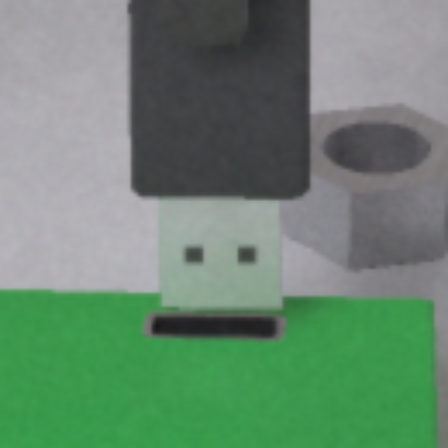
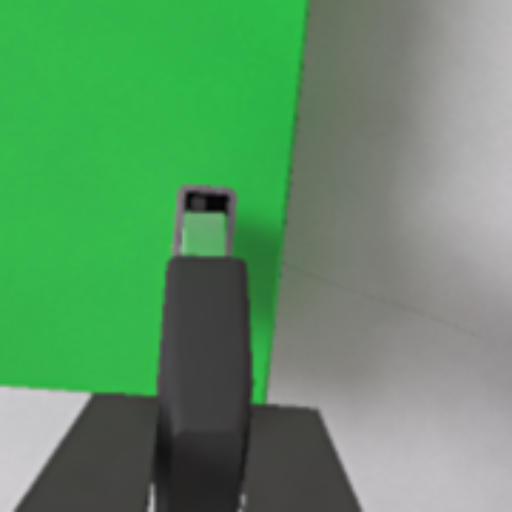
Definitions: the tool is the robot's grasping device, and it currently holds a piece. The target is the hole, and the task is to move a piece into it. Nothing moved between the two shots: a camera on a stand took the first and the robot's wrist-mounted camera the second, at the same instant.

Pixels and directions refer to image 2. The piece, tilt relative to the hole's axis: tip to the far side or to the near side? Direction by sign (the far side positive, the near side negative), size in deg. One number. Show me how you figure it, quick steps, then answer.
If it were straight, the piece would be seen about 34° from end-on
It's seen about 33° from end-on
Its back end leans 34 - 33 = 1° to the near side, so its tip points to the far side
So: +1
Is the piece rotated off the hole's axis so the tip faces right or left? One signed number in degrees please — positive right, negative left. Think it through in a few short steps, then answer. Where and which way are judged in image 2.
Tip at (200, 259)
30 mm back along its center line: (202, 439)
If it were straight, that would be at (180, 442)
The difference has a component of 22.0 px right
At about 10.67 px/mm, that's 22.0 / 10.67 = 2.1 mm
Its back end leans asin(2.1 / 30) = 4° that way, so its tip points left
So: -4
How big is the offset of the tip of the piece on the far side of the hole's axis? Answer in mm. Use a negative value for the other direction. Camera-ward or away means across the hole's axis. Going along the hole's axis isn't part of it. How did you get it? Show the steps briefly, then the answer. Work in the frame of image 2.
Image 2: tip at (200, 259), hole at (203, 240)
Image 1: tip at (222, 302), hole at (214, 326)
Let g be the gap along the axis, d the offset away from image 2's camera, and s the offset to the right in image 2
s ≈ 0.0 mm
In image 2 it looks 2.1 mm out along the axis: 0.55 g + 0.83 d = 2.1
In image 1 it looks 2.4 mm out along the axis: 0.92 g - 0.03 d + 0.39 s = 2.4
Solving: g = 2.6 mm, d = 0.8 mm
So: +0.8
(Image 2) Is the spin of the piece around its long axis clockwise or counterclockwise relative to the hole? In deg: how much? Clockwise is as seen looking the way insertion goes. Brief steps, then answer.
Across its tip, its midline runs from (180, 258) to (221, 260)
Matched to the hole, that would run from (180, 258) to (221, 260)
So it's rolled about 0°
So: 0°
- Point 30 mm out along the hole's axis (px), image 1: (216, 40)
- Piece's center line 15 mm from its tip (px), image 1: (221, 158)
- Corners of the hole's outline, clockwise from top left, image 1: (153, 315), (277, 318), (276, 338), (150, 335)
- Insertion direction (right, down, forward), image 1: [-0.02, 0.95, 0.32]
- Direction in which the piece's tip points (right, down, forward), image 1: [-0.01, 0.97, 0.26]
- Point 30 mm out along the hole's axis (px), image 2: (183, 417)
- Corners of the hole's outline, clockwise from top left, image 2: (184, 189), (230, 193), (221, 289), (176, 286)
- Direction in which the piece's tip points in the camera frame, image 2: [-0.10, -0.35, 0.93]
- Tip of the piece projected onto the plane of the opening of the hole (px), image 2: (202, 246)
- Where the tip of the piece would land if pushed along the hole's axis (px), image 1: (222, 327)
